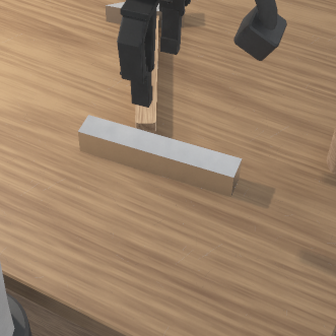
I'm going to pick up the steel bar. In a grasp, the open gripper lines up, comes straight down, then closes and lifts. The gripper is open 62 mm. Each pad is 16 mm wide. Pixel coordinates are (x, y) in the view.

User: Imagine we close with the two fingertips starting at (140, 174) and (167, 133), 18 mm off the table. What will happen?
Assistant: It's held firmly, and lifts cleanly.
